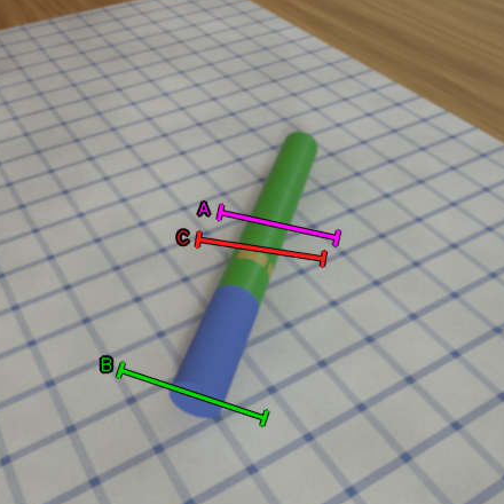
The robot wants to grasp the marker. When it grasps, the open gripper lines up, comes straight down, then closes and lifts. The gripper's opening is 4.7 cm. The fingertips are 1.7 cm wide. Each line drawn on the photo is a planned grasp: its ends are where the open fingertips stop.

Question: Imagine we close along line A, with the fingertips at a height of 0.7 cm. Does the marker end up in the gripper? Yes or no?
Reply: Yes
